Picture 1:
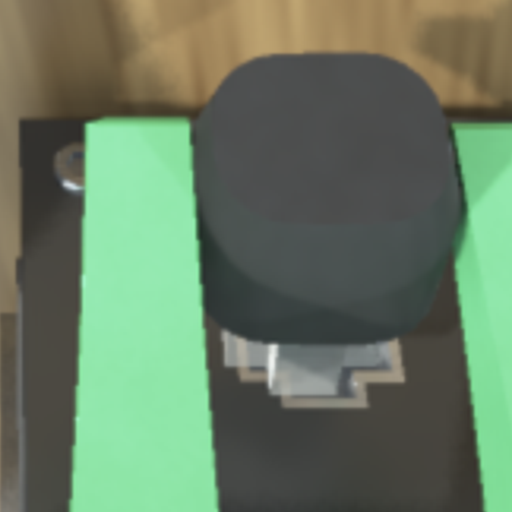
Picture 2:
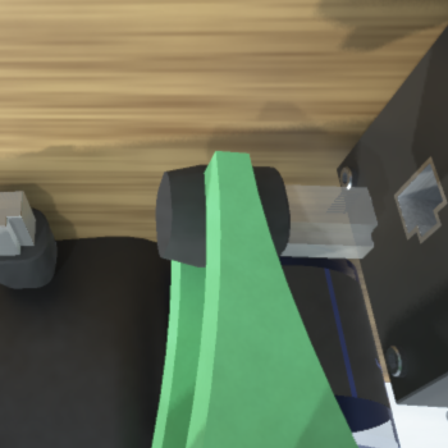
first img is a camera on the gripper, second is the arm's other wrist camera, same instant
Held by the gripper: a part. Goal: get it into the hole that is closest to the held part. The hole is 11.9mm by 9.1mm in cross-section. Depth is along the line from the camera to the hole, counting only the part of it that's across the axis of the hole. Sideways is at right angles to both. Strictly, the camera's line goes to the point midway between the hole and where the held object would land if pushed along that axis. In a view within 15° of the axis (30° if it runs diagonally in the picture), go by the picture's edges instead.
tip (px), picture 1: (295, 326)
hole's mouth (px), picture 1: (315, 331)
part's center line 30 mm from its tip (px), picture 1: (324, 159)
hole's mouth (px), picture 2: (419, 198)
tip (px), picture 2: (360, 221)
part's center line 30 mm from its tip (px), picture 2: (184, 215)
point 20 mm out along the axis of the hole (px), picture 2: (303, 190)
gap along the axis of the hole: 9.6 mm
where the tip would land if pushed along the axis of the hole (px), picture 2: (416, 225)
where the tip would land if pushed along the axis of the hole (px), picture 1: (282, 370)
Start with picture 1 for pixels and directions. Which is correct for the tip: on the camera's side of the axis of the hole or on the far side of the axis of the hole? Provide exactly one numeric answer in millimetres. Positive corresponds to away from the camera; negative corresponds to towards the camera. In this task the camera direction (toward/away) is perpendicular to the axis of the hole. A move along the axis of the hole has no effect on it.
-4.3
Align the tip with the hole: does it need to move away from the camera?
yes
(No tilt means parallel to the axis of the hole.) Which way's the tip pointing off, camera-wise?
Away from the camera.
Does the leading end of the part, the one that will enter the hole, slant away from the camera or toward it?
away
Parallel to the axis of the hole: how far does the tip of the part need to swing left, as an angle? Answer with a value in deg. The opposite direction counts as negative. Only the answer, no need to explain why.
2
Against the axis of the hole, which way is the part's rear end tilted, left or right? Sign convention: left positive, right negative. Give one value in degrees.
2
